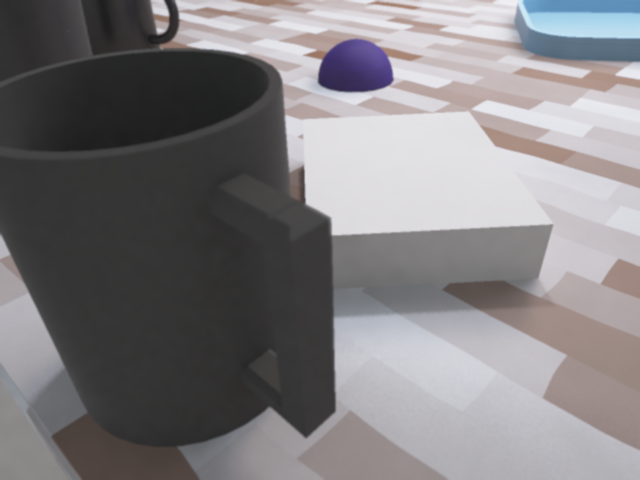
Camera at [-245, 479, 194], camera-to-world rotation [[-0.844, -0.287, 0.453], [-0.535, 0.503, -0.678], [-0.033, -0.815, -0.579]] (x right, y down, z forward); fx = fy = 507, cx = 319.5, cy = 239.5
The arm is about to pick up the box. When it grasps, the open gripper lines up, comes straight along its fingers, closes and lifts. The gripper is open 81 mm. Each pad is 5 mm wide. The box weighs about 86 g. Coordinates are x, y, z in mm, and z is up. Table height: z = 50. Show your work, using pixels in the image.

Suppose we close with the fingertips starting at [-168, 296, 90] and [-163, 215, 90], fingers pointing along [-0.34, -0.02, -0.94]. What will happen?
Open fingertips: [404, 170] and [458, 108]
Their height above the table: 40 mm
Way in: clear.
Between the pads: nothing. They close 12 mm short of it.
Answer: The fingers miss it, and close on air.
